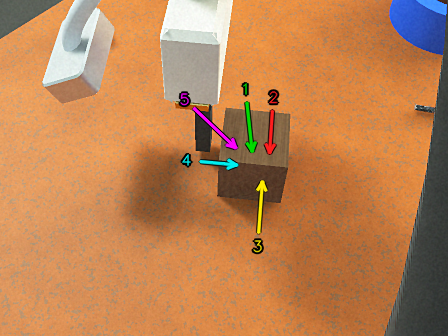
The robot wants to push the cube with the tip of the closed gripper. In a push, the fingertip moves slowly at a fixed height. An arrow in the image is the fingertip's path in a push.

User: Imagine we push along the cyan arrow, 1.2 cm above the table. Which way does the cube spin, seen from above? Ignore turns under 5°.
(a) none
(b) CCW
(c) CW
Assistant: a
